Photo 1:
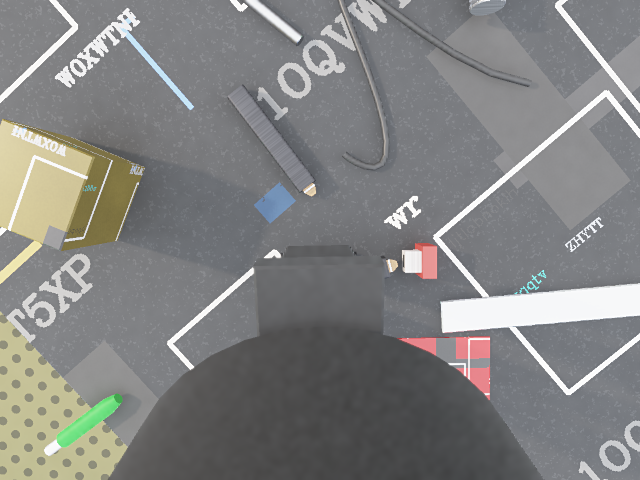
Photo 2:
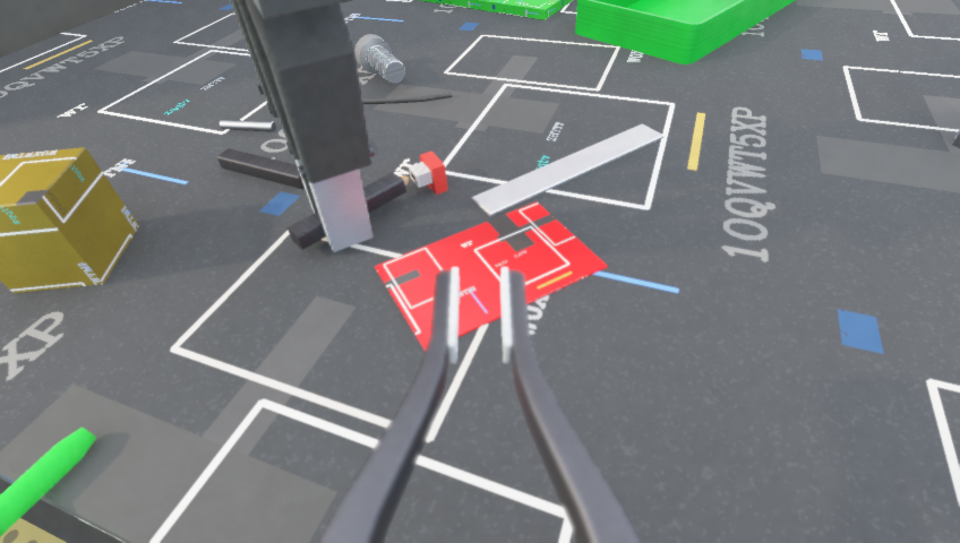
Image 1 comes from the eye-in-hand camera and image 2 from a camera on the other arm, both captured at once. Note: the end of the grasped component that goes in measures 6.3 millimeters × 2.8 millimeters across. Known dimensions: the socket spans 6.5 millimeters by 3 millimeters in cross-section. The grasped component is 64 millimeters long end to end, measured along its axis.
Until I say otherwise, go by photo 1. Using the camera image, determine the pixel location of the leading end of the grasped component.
(397, 263)
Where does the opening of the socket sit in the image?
(403, 261)
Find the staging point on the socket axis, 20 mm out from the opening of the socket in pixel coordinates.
(363, 261)
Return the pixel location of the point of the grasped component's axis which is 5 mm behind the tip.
(387, 266)
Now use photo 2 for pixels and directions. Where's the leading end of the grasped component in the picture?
(407, 177)
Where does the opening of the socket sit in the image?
(413, 177)
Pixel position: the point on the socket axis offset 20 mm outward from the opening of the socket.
(376, 189)
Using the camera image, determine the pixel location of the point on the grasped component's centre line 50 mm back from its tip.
(321, 224)
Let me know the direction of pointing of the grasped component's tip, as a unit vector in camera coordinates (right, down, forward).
[0.73, -0.51, 0.45]
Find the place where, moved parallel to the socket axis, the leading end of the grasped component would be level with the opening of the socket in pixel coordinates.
(413, 175)
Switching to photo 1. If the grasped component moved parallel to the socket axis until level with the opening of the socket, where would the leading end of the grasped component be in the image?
(404, 263)
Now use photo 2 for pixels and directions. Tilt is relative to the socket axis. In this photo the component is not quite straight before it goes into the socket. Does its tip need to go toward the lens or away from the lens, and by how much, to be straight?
Toward the lens, 11°
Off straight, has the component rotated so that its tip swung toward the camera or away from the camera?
Away from the camera
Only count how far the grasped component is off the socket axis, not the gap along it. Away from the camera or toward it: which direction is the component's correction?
Away from the camera.
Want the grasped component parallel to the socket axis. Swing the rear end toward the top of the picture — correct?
yes
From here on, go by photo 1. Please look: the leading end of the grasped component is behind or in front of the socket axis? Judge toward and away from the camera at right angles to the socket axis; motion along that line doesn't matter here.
in front
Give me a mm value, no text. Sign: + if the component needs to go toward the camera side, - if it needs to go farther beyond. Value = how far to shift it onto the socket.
-1
